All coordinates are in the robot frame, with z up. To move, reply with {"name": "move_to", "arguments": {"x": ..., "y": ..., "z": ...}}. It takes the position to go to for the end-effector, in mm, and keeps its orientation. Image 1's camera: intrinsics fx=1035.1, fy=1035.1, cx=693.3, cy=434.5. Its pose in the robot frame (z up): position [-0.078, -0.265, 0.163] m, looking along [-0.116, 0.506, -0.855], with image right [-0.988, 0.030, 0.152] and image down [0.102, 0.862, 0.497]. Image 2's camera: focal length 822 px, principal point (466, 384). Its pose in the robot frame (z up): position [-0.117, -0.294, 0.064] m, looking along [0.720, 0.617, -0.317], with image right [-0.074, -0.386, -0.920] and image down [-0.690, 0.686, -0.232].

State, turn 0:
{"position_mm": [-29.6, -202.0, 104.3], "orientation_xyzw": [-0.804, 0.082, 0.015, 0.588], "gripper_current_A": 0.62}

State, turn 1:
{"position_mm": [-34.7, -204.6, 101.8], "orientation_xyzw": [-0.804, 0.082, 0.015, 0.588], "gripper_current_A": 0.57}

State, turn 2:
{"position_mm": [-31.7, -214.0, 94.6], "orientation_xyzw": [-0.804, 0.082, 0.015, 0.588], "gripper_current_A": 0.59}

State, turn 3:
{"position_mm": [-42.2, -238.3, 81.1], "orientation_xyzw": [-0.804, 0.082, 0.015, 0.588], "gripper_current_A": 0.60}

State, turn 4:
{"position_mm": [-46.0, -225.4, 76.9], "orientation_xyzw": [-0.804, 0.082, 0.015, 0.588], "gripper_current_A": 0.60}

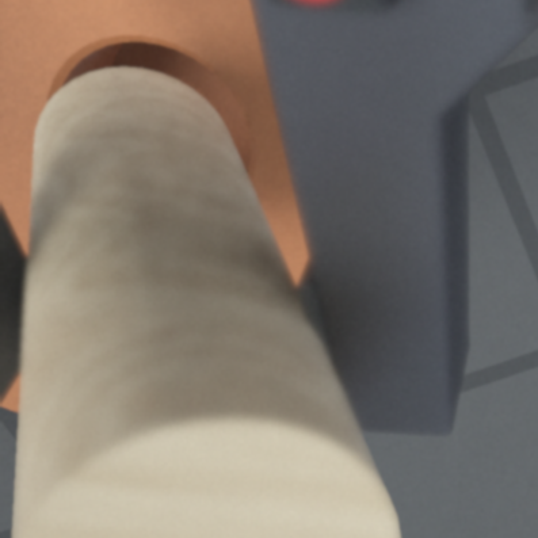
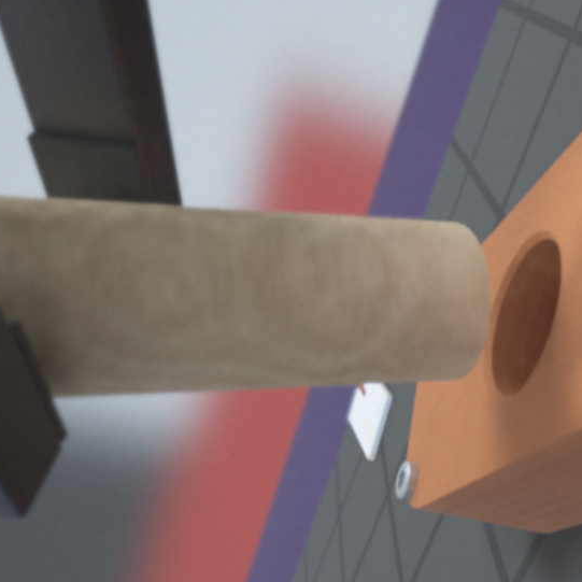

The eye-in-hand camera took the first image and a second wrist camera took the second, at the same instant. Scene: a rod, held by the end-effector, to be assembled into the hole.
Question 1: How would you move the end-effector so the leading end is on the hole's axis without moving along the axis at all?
{"name": "move_to", "arguments": {"x": -44.8, "y": -225.5, "z": 76.9}}

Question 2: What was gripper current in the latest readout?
0.60 A

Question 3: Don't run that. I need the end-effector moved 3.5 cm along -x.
{"name": "move_to", "arguments": {"x": -81.0, "y": -225.4, "z": 76.9}}
